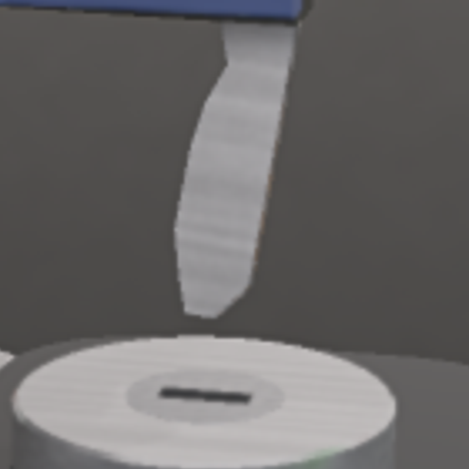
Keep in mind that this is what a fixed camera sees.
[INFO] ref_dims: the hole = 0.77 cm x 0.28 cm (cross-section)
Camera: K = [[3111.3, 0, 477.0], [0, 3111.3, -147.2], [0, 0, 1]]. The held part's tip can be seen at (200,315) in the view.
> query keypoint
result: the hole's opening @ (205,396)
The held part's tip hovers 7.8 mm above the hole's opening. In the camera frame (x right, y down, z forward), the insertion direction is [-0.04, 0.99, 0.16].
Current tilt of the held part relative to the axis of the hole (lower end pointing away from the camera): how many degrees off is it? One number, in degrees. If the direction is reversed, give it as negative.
-17.3

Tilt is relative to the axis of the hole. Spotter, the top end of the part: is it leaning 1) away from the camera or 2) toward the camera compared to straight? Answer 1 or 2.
1

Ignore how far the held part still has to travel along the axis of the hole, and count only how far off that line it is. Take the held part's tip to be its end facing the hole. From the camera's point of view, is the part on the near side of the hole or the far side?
The near side.

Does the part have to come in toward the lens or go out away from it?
out

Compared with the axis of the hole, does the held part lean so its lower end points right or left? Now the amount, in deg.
Left, 8.9°

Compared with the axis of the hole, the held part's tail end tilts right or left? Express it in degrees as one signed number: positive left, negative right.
-8.9

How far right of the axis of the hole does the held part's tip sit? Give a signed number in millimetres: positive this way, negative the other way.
-0.6

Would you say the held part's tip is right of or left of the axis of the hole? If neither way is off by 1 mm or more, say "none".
none

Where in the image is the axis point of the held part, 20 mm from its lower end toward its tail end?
(245,73)

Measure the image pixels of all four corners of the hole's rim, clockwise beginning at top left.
(163,387), (253,394), (247,405), (155,397)

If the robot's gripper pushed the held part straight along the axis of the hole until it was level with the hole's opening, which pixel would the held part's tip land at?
(197,406)
